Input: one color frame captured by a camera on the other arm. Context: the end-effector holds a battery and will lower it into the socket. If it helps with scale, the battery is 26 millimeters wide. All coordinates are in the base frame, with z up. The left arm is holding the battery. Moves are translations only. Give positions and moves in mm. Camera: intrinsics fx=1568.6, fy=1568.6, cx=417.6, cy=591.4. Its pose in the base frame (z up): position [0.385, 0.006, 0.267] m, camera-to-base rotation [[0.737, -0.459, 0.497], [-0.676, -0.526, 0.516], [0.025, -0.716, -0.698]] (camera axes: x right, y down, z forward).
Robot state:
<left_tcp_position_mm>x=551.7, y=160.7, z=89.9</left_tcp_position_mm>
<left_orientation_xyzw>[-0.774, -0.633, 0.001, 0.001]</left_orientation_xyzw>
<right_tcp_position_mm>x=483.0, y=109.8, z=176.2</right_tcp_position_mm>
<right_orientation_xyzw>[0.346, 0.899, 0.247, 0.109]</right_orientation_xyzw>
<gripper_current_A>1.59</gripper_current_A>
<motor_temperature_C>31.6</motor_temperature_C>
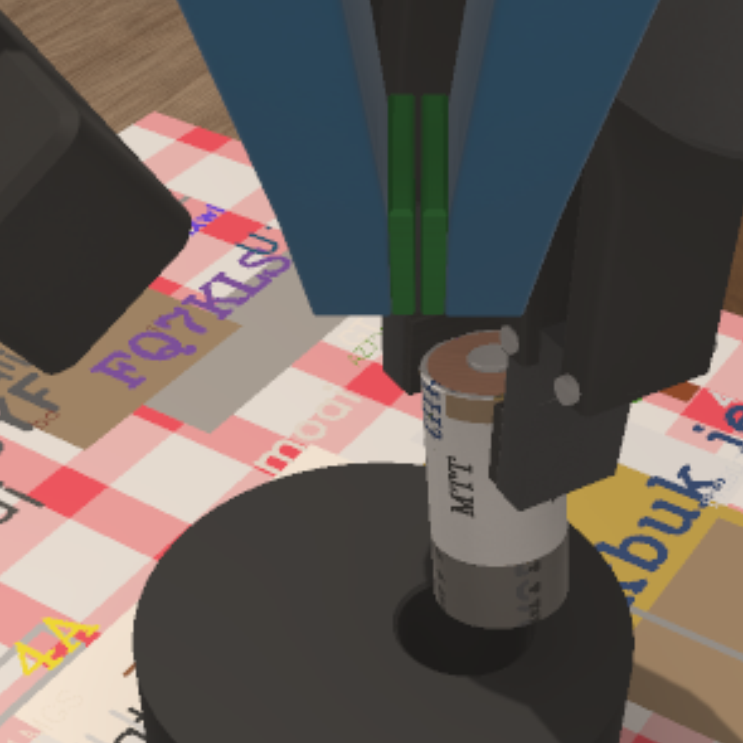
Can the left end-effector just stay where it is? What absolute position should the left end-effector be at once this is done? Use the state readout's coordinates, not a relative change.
x=551.7, y=160.7, z=89.9
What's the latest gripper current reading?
1.59 A
